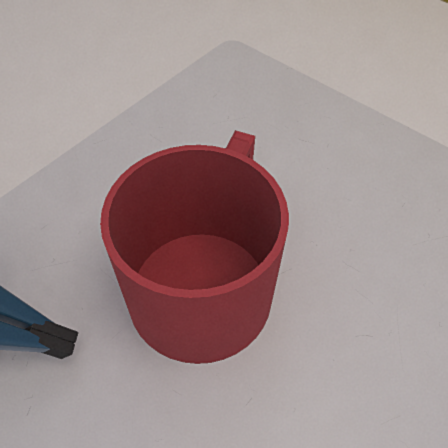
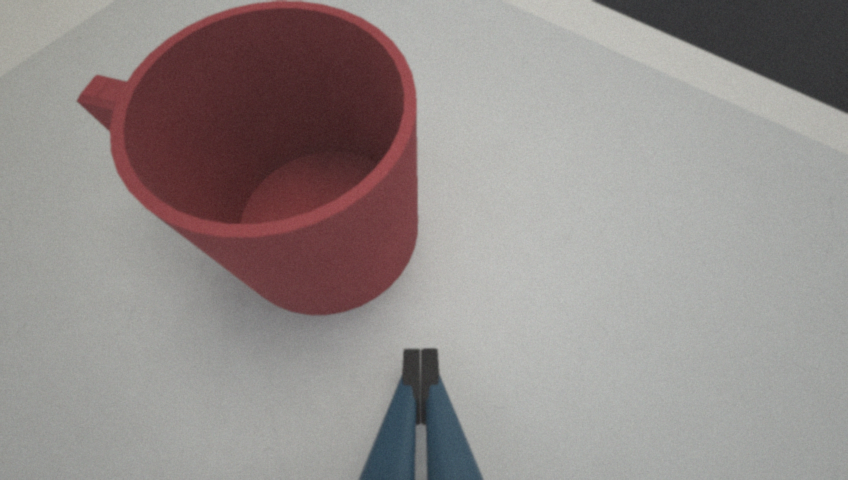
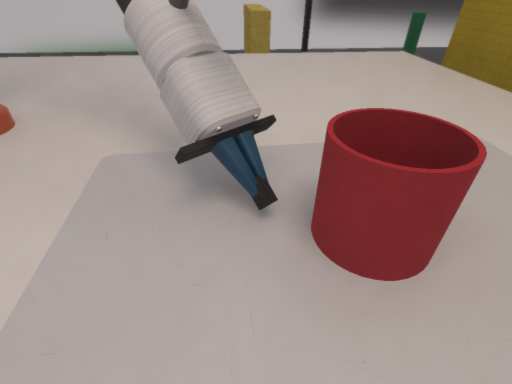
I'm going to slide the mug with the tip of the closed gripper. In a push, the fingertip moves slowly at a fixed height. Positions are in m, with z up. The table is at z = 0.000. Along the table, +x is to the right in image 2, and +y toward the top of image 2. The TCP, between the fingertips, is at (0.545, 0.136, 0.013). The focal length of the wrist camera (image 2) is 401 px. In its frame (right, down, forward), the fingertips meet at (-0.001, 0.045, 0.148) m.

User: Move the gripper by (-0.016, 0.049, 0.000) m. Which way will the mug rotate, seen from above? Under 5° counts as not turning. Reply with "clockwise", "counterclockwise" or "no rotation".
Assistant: counterclockwise

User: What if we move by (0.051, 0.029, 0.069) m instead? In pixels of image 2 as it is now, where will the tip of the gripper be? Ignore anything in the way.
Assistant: (630, 199)

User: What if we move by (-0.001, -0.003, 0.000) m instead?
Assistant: (417, 367)
